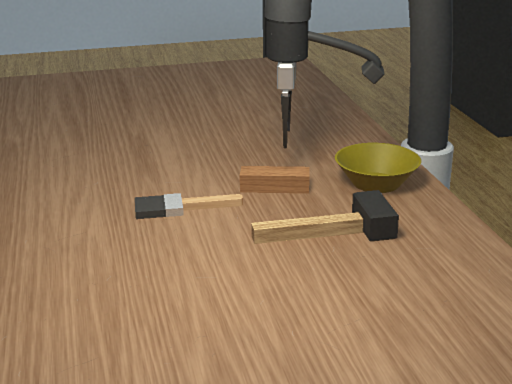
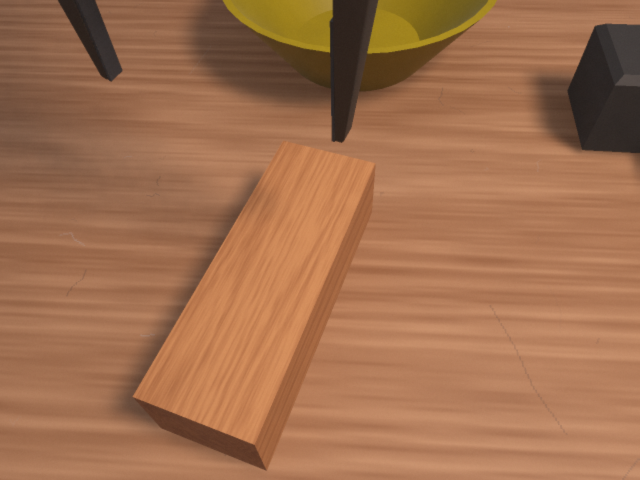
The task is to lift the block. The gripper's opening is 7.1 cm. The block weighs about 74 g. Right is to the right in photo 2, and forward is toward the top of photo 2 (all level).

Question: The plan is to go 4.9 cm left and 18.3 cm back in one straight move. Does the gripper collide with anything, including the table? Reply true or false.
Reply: false
